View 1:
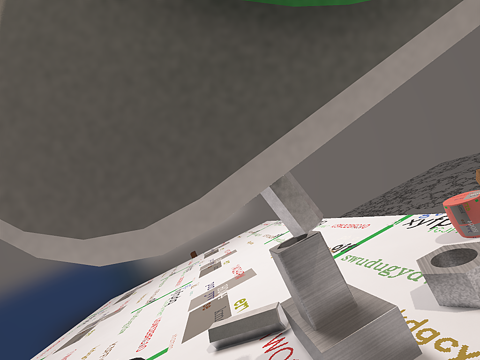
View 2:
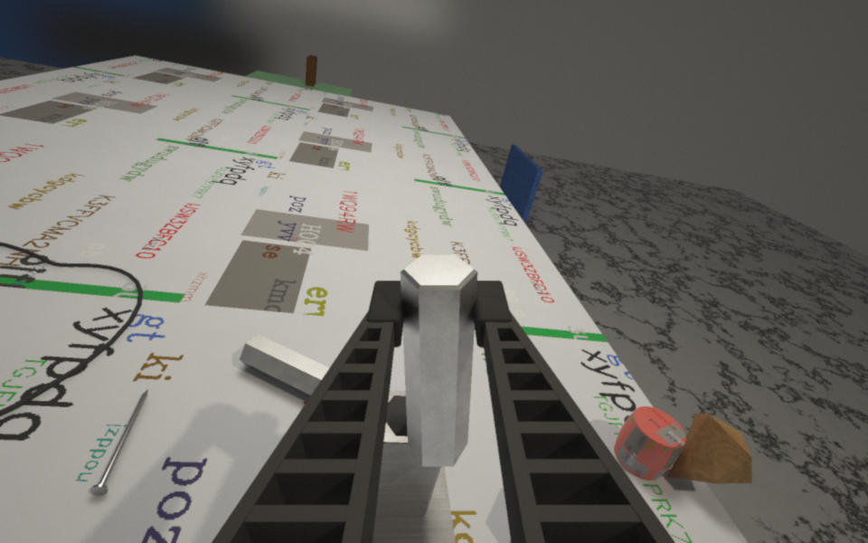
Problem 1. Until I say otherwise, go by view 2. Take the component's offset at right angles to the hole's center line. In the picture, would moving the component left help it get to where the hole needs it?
Yes
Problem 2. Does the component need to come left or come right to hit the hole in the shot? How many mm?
Left, 13 mm
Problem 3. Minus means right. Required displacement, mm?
13 mm
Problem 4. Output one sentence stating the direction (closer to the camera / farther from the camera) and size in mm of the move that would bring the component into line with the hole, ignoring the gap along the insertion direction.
Move it 14 mm farther from the camera.
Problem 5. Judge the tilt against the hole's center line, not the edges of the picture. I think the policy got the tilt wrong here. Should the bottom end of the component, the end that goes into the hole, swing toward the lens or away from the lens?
toward
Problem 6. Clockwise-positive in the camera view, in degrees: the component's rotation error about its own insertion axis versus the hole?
7°
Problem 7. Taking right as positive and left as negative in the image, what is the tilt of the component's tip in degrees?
11°
